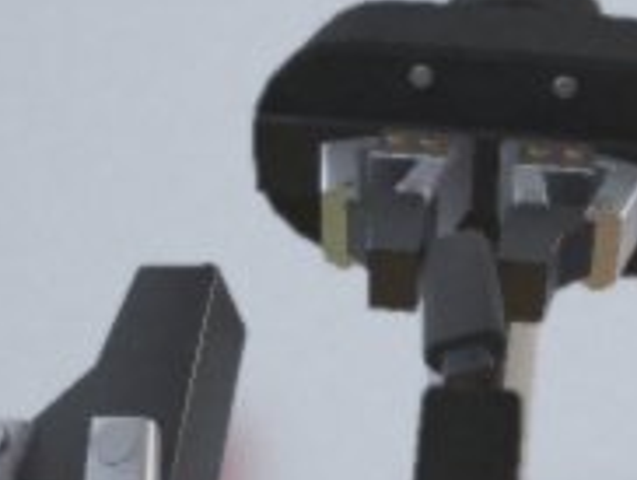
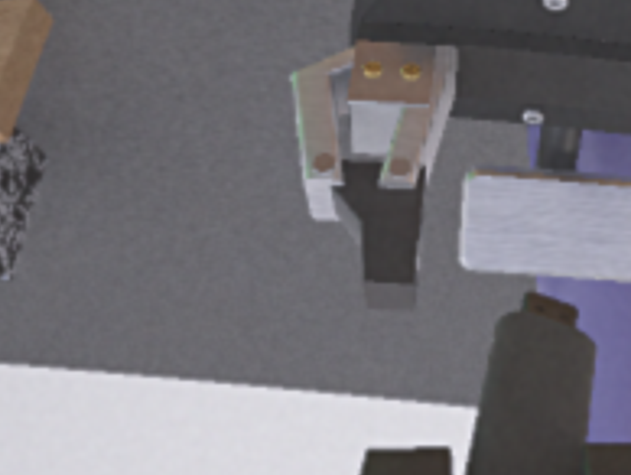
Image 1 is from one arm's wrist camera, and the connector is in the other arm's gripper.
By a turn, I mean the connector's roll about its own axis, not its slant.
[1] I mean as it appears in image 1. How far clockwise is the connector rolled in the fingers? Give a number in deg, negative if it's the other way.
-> -19
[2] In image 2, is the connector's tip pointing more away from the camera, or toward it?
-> Away
